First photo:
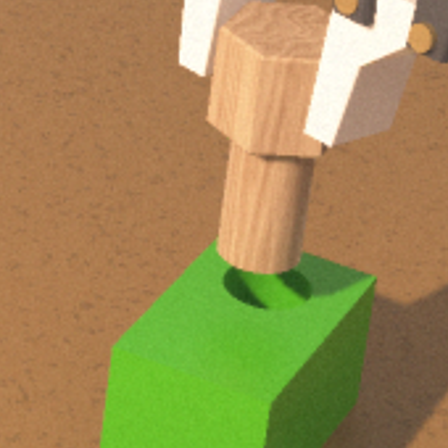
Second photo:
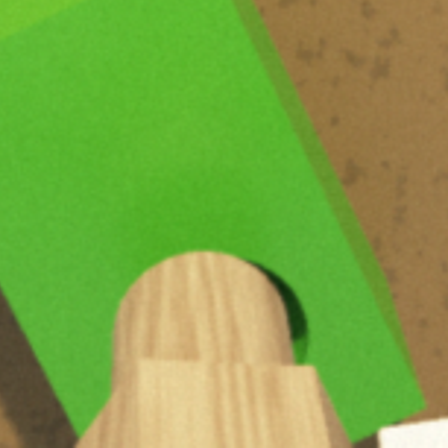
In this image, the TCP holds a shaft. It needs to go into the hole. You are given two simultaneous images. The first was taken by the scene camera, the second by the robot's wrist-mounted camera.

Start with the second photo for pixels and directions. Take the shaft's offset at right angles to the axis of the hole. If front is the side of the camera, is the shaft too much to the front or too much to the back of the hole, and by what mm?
Too much to the front, 5.5 mm.
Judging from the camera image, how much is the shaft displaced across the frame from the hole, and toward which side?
1.6 mm toward the left
